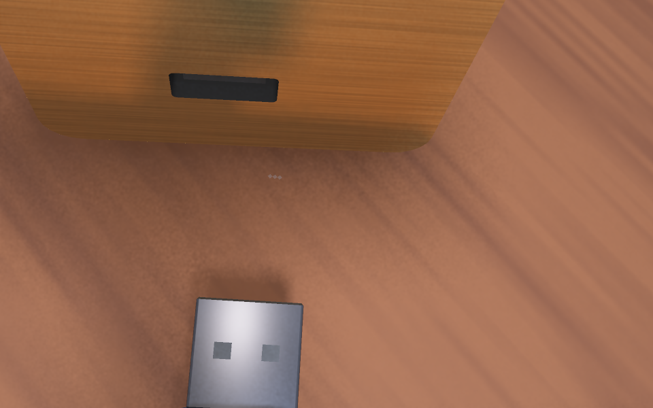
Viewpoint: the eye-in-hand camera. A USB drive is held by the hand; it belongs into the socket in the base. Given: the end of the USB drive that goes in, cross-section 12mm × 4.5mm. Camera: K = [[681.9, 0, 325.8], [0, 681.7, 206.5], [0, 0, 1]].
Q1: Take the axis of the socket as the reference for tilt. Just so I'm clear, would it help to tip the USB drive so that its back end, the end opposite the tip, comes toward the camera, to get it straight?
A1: Yes
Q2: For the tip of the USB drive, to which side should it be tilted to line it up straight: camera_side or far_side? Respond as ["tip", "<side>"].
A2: ["tip", "far_side"]
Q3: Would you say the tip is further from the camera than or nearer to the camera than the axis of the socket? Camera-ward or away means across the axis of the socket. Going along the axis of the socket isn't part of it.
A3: Further
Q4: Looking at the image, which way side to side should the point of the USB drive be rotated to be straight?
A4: Left
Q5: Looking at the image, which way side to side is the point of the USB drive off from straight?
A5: Right
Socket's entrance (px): [224, 88]
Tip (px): [250, 302]
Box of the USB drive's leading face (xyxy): [196, 296, 304, 307]
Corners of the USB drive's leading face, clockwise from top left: [196, 296], [304, 303], [301, 307], [199, 300]
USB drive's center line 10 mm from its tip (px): [243, 392]
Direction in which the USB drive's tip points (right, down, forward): [0.05, -0.97, 0.25]
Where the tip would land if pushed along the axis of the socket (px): [255, 122]
